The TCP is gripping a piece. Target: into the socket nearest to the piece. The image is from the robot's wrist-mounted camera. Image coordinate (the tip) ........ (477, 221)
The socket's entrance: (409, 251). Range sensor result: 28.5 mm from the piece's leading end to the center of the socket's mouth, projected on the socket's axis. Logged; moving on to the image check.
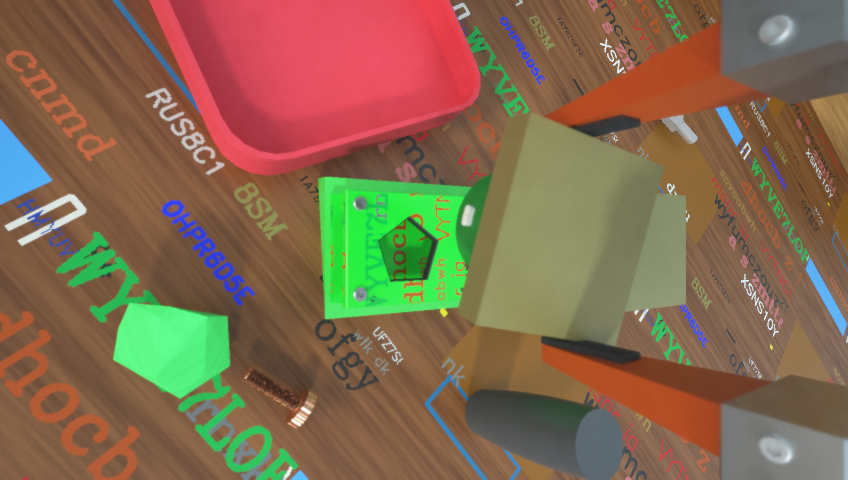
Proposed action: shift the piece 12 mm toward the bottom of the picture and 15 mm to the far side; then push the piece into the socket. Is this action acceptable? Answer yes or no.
No. That move goes the wrong way. Tilt the piece's rear end 7 degrees toward the top of the picture and 7 degrees to the far side, pivoting on its tip. Twist it 12 degrees counterclockwise, as seen from its rear end. Move the piece 12 mm toward the bottom of the picture and 15 mm to the near side. Then push it straight in.
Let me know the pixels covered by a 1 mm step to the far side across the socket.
2.1
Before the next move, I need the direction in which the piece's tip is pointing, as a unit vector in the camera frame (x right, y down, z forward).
[-0.37, -0.13, 0.92]
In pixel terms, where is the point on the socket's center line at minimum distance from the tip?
(444, 253)
